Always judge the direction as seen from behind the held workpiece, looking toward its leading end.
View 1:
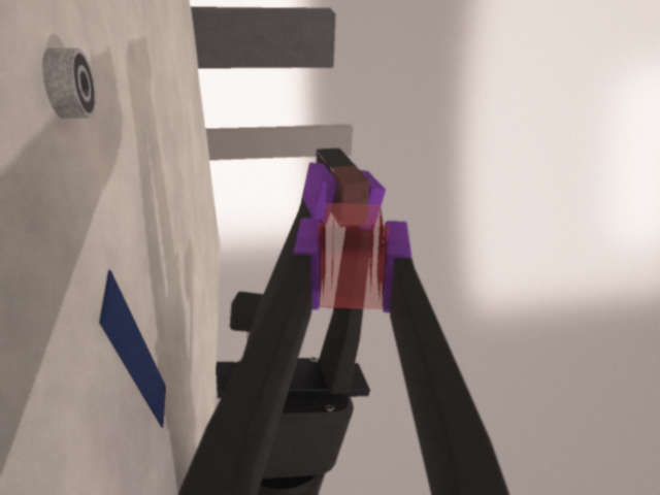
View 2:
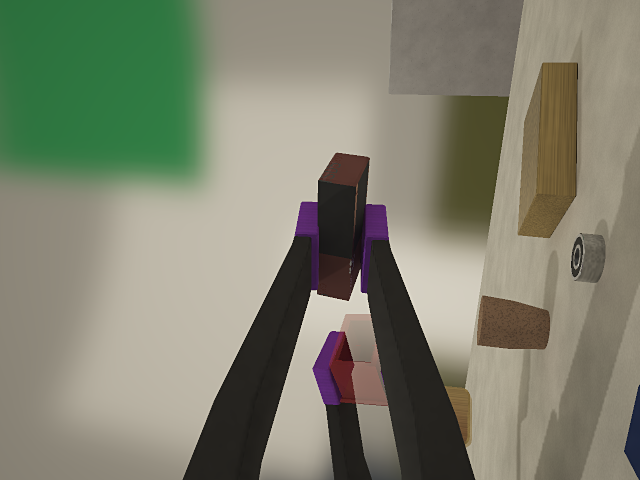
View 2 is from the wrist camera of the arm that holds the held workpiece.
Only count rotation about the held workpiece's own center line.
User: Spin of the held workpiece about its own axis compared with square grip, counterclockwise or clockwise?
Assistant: Clockwise

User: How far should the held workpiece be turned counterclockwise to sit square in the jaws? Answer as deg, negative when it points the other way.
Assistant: 13

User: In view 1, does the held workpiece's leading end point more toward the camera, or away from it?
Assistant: Toward
